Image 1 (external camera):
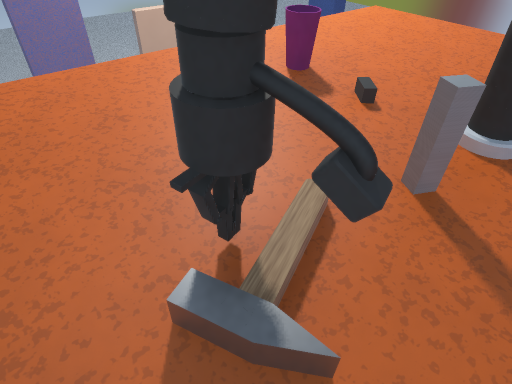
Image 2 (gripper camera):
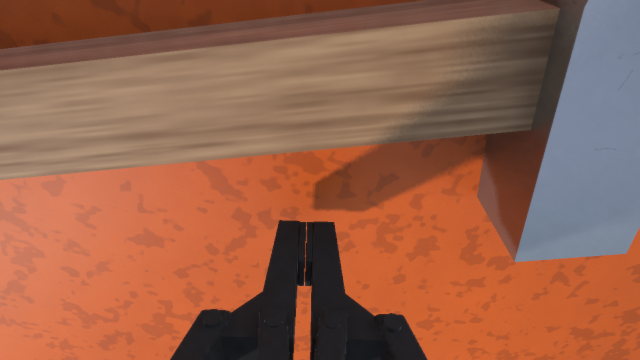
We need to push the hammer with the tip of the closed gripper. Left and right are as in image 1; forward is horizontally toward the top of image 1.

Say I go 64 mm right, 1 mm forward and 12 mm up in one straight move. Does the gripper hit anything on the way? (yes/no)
yes
